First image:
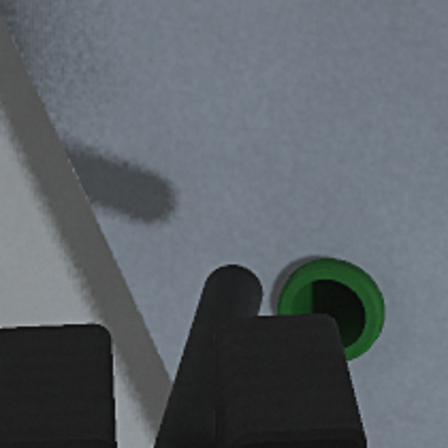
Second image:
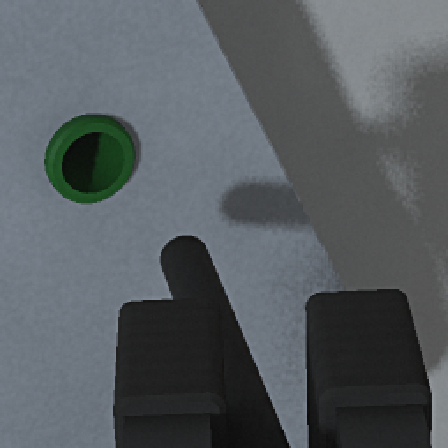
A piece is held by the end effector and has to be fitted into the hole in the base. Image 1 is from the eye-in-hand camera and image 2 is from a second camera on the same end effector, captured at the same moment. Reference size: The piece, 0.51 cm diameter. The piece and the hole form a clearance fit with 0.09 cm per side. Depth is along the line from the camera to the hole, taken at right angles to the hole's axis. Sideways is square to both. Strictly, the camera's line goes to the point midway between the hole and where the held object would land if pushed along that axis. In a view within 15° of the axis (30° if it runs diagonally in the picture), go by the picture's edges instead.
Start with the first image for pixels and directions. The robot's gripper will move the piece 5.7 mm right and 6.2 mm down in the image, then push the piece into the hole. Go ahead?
Not yet. Tilt the piece's tail end 10.3° left, pivoting on its tip. Then make that move, and push it straight in.
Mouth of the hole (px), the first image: (328, 315)
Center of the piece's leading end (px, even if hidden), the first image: (233, 289)
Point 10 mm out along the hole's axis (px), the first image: (300, 357)
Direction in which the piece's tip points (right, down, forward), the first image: [0.17, -0.45, 0.88]
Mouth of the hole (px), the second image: (93, 163)
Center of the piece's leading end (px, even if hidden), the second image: (183, 254)
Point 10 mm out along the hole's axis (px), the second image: (124, 202)
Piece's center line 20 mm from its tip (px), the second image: (221, 351)
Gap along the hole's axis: 11.7 mm
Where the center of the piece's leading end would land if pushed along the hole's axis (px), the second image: (145, 207)
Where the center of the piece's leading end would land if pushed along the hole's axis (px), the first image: (270, 243)
